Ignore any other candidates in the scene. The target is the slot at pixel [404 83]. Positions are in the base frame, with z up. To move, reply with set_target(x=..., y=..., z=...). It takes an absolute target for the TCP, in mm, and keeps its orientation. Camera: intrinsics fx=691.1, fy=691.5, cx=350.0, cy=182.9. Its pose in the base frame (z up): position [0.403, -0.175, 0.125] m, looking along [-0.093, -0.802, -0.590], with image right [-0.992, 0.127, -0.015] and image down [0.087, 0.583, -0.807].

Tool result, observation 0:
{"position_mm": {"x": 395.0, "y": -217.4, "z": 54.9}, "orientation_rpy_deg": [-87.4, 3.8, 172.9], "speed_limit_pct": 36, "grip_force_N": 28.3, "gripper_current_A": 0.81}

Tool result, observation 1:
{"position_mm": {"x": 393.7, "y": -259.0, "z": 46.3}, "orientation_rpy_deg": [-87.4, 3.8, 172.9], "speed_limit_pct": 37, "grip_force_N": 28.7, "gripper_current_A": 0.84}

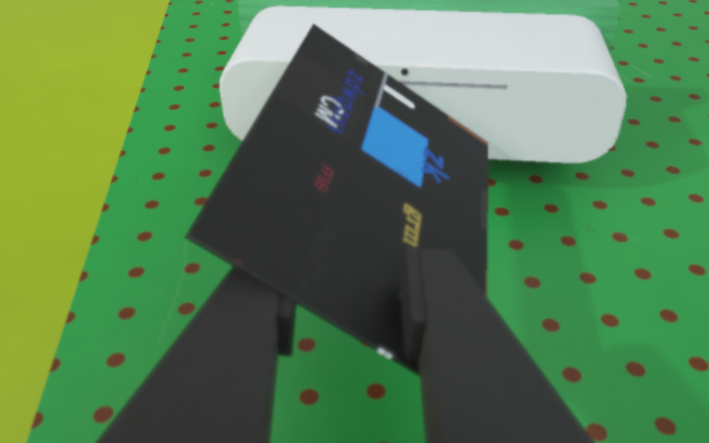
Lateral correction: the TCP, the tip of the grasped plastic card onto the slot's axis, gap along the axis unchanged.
set_target(x=393.6, y=-259.0, z=41.6)
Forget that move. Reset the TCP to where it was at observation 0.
set_target(x=395.0, y=-217.4, z=54.9)
